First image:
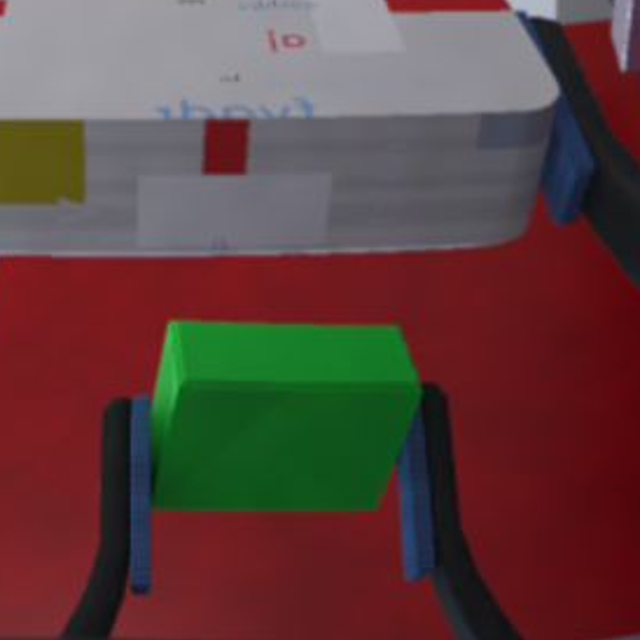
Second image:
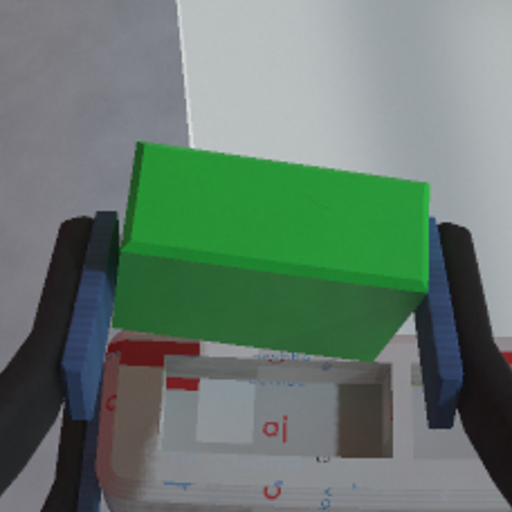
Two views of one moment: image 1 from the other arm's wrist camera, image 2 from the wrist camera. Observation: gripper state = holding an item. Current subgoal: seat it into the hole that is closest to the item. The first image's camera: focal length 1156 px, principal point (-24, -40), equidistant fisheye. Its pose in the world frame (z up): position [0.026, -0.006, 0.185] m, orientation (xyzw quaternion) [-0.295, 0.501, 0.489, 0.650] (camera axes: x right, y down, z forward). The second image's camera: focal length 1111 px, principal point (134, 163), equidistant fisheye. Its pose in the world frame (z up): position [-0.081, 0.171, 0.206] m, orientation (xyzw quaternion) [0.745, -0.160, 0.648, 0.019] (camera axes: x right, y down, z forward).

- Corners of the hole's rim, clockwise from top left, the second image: (164, 354), (391, 362), (393, 458), (157, 450)
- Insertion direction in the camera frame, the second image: [0.06, 0.52, 0.85]
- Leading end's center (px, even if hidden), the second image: (247, 299)
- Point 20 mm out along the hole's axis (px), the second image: (288, 349)
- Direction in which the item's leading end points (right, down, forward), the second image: [-0.06, 0.47, 0.88]

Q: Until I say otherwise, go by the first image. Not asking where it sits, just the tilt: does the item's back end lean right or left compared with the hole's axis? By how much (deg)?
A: 6° left

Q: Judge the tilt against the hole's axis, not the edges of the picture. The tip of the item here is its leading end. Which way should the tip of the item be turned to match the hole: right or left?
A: Left
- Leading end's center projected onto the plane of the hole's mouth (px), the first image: (322, 163)
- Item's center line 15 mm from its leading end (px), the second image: (270, 243)
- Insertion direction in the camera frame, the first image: [-0.06, -0.91, -0.42]
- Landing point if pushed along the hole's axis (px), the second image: (240, 381)

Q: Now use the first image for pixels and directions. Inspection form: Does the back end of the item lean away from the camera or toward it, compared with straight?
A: The back end leans 4° toward the camera.

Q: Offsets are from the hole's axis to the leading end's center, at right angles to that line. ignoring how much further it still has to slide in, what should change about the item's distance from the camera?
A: make it closer
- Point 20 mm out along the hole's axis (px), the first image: (260, 333)
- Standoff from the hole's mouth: 26.2 mm
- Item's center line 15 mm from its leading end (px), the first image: (269, 443)
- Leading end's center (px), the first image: (297, 352)
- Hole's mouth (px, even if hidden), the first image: (276, 183)

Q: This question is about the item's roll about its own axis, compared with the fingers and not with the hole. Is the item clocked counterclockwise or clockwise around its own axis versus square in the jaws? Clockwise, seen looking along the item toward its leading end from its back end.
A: Clockwise
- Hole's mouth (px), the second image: (277, 406)

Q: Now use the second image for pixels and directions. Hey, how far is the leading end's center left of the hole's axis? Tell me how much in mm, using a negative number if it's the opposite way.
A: 5.2

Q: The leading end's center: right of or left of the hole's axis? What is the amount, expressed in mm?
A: 5.2 mm left

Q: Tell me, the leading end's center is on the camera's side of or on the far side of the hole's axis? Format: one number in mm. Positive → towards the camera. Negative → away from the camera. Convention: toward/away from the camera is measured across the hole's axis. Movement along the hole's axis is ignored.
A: -2.7
